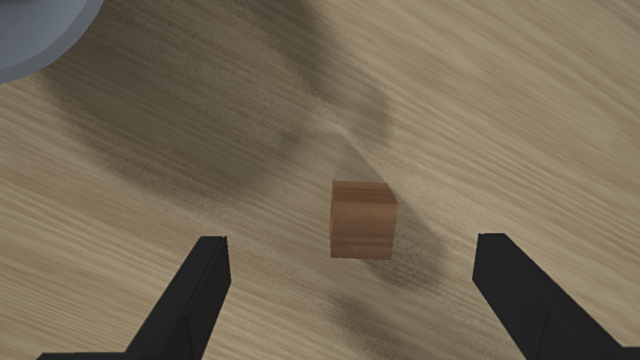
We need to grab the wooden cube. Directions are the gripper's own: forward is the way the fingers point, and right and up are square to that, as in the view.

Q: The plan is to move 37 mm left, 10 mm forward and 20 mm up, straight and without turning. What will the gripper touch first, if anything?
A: Nothing
